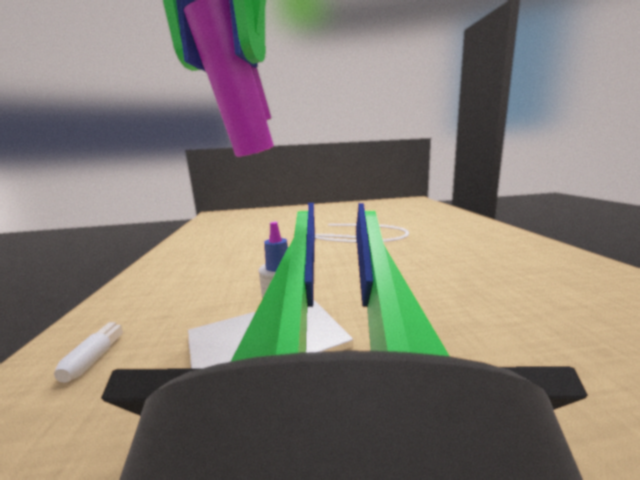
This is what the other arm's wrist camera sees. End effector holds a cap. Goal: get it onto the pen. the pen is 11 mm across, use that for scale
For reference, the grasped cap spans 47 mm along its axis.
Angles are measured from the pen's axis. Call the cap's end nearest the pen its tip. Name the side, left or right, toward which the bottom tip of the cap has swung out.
right

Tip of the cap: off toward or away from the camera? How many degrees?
Away, 7°

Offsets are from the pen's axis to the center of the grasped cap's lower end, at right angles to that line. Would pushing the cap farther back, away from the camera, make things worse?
Yes

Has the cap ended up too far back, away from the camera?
Yes

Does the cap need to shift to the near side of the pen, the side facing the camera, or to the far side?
near

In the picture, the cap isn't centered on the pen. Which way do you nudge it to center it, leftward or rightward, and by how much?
Rightward, 4 mm

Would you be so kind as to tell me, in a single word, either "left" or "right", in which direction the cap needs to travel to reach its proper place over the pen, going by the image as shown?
right
